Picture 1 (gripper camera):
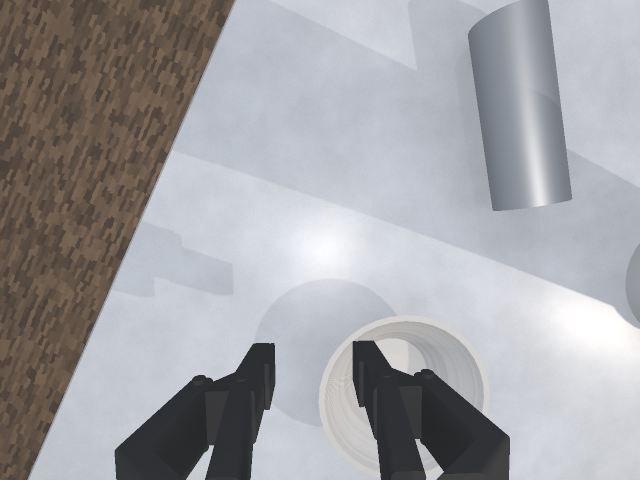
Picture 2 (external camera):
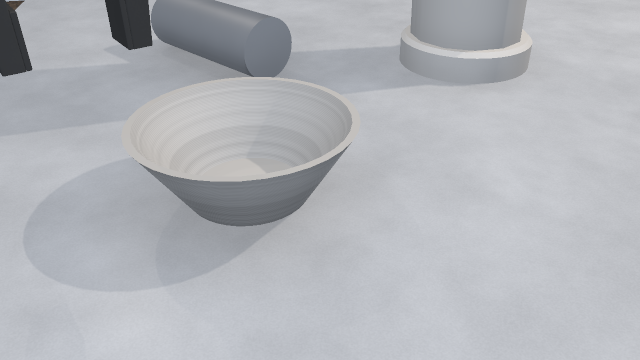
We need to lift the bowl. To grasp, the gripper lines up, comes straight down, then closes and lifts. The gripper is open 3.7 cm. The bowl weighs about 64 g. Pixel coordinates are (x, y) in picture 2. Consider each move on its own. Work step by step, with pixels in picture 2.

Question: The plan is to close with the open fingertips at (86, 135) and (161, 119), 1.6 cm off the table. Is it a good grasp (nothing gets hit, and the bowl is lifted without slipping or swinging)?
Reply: Way in: clear.
Between the pads: nothing. They close 0.9 cm to the side of it.
Answer: No

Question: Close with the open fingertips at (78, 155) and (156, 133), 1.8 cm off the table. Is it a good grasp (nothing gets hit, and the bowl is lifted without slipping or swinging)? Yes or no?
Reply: Way in: a finger hits the bowl at (155, 99).
Answer: No
